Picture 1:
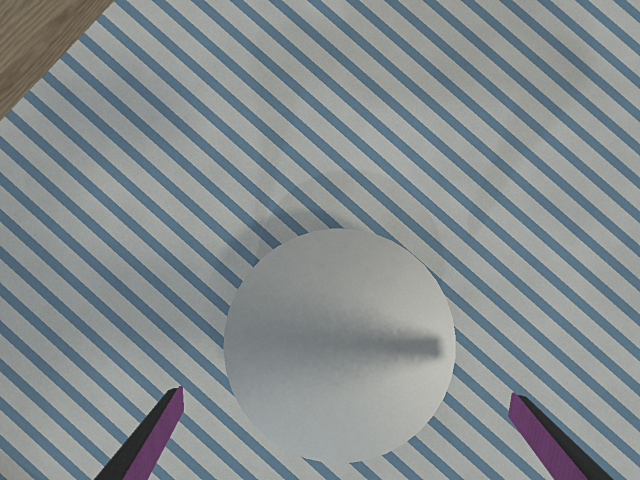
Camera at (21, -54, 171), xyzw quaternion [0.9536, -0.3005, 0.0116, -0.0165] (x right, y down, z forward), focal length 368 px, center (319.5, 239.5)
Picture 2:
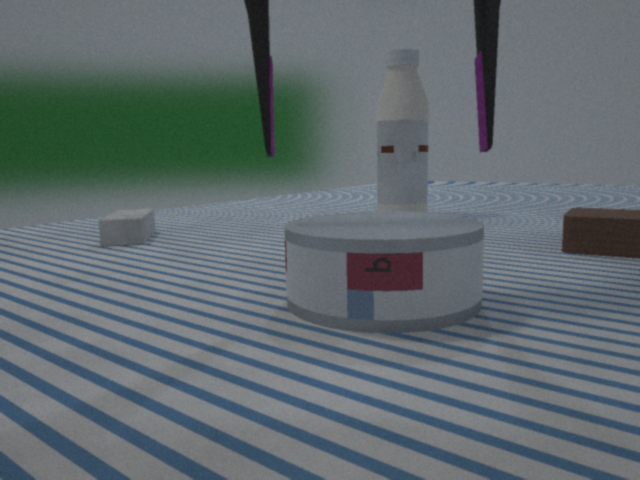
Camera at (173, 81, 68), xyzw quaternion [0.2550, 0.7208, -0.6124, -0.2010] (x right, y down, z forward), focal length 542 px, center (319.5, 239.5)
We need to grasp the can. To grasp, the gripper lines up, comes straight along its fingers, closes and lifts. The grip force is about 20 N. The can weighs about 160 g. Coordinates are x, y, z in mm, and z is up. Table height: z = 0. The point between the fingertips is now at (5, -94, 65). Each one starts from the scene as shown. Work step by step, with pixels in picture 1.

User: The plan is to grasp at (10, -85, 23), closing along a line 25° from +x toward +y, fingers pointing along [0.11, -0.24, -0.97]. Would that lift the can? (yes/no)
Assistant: Open fingertips: (276, 435) and (393, 234)
Their height above the table: 23 mm
Way in: clear.
The fingers overlap it by 14 mm from their tips.
Width at the pads: 84 mm
Once gripped, the pads press on it head-on.
Weight: about 160 g
Center of mass: (337, 334)
The pads can hold that.
Answer: yes

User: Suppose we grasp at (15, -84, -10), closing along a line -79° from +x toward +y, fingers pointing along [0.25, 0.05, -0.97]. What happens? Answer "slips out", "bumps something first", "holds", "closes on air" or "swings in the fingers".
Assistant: Open fingertips: (272, 245) and (407, 377)
Their height above the table: -10 mm
Way in: a finger hits the table at (260, 254).
Answer: bumps something first

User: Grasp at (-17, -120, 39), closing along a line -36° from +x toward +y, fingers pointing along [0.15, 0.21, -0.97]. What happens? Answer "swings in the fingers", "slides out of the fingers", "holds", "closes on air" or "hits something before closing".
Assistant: Open fingertips: (200, 467) and (463, 472)
Their height above the table: 39 mm
Way in: clear.
Between the pads: nothing. They close 4 mm short of it.
Answer: closes on air

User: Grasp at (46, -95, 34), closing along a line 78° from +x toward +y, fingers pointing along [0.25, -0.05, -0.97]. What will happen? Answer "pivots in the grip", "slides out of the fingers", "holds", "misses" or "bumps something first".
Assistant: Open fingertips: (384, 191) and (484, 421)
Their height above the table: 34 mm
Way in: clear.
The fingers overlap it by 2 mm from their tips.
They meet a corner or a slope.
That's too steep for friction to hold.
Answer: slides out of the fingers

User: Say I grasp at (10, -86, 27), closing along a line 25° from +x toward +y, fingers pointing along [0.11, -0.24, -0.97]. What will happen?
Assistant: Open fingertips: (279, 441) and (398, 234)
Their height above the table: 27 mm
Way in: clear.
The fingers overlap it by 10 mm from their tips.
Width at the pads: 84 mm
Once gripped, the pads press on it head-on.
Weight: about 160 g
Center of mass: (337, 334)
The pads can hold that.
Answer: It's held firmly, and lifts cleanly.
